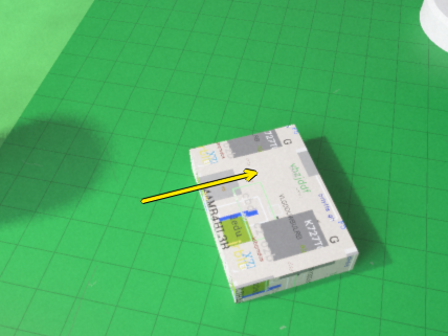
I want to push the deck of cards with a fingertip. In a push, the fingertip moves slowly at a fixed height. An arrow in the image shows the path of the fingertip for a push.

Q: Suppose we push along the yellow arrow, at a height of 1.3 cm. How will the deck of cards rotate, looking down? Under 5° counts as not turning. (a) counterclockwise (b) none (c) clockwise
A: c
